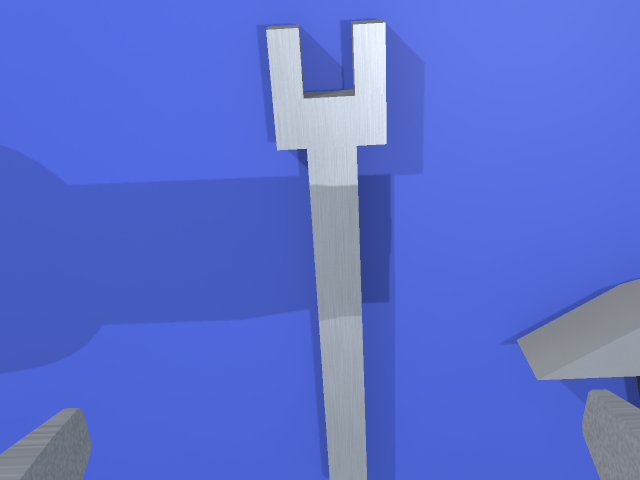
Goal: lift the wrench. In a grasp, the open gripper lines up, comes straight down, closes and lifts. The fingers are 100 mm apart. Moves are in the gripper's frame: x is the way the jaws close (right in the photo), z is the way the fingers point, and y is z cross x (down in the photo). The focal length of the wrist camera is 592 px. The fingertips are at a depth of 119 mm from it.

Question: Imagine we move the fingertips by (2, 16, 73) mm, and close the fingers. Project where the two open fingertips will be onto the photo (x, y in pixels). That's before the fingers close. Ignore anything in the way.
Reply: (182, 302) and (491, 290)

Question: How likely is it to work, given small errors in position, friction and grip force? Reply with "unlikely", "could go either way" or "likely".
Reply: unlikely
